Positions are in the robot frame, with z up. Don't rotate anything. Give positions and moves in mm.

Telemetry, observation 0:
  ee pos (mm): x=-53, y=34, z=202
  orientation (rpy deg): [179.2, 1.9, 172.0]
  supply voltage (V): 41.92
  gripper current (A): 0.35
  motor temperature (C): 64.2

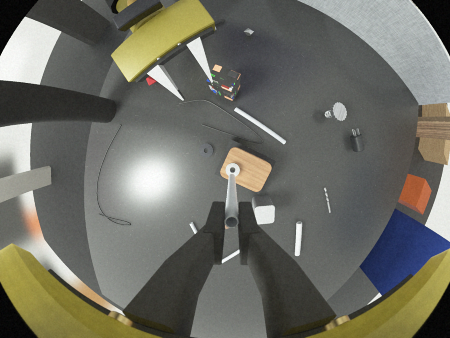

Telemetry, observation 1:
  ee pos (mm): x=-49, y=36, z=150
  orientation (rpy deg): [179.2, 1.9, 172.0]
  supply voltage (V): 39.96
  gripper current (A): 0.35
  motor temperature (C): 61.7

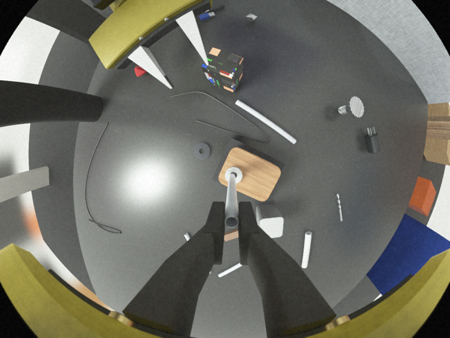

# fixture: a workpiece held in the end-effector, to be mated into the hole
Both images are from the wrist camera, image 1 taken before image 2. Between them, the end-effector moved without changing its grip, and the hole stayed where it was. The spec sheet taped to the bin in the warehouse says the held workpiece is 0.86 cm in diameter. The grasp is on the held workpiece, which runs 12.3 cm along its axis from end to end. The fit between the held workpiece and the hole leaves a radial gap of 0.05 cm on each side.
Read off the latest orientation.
[179.2, 1.9, 172.0]

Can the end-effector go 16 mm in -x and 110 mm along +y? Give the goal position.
x=-65, y=146, z=150
